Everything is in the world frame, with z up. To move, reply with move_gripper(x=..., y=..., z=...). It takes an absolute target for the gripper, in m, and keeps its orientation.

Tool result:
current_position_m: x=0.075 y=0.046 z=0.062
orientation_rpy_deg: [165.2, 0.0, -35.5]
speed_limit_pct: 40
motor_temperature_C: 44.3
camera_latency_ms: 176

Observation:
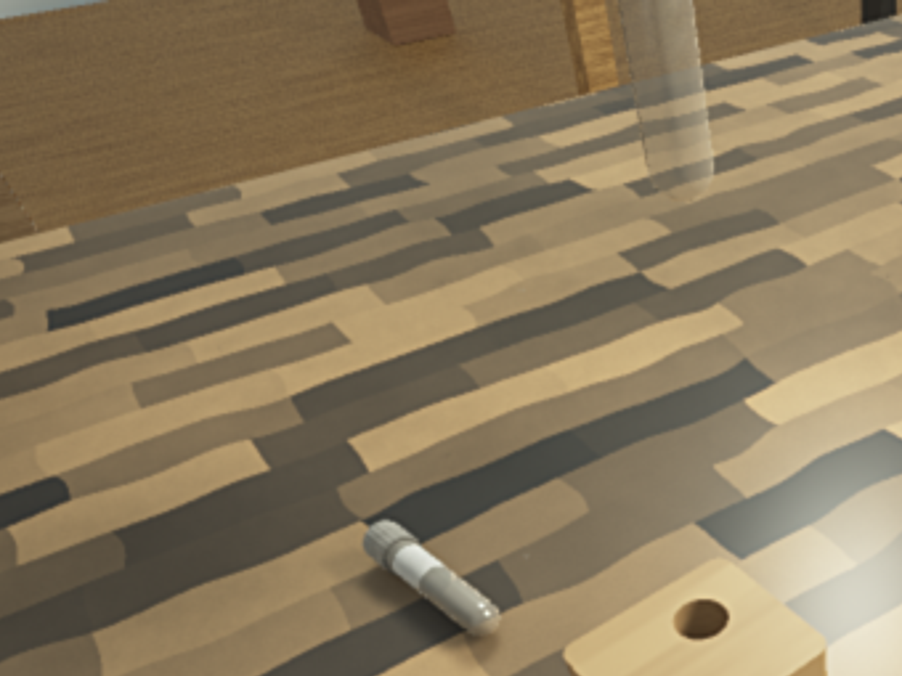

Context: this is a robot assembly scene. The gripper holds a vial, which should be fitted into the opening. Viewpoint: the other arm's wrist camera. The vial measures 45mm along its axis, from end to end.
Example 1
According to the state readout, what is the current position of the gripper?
x=0.075 y=0.046 z=0.062
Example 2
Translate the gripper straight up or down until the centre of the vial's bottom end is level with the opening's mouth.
move_gripper(x=0.075, y=0.046, z=0.005)
